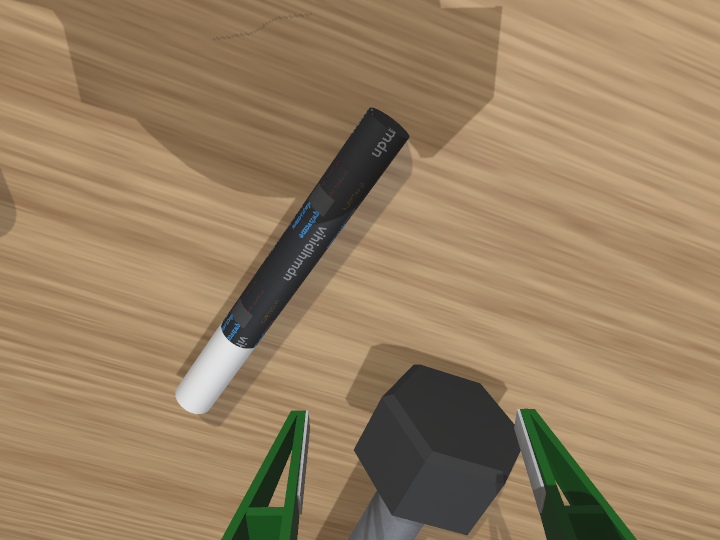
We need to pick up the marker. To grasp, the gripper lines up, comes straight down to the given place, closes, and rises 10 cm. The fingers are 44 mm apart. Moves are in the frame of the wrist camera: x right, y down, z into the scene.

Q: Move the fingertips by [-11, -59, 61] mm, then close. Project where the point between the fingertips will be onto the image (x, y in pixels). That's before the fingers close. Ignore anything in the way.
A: [359, 182]

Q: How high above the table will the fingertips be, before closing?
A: 22 mm

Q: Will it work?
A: No.
